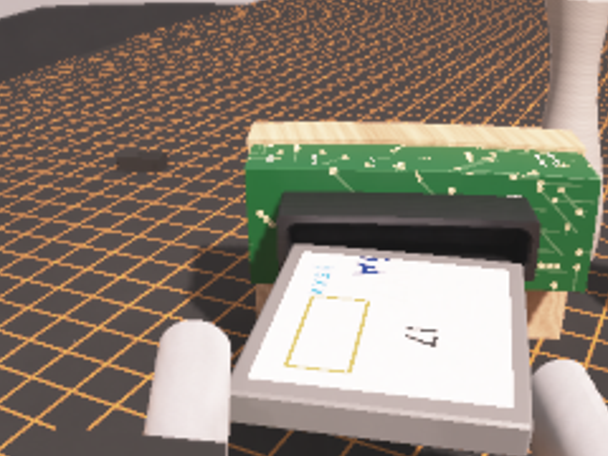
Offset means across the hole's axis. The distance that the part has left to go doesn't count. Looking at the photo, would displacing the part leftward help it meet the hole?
No

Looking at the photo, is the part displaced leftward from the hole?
Yes

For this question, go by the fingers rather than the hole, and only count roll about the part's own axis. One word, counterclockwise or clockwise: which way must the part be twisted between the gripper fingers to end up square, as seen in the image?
clockwise

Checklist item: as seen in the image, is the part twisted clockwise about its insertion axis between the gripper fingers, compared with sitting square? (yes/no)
No

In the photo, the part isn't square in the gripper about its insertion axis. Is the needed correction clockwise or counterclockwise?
Clockwise

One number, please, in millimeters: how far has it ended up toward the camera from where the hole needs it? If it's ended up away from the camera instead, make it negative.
-2.6 mm

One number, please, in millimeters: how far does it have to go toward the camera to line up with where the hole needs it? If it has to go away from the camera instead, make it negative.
+2.6 mm

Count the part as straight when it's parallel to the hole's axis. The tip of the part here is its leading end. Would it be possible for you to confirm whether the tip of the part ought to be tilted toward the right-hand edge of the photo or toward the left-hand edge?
It ought to be tilted toward the left-hand edge.

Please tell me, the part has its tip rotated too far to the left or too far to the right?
Too far to the right.

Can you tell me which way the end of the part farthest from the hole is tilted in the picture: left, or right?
Left
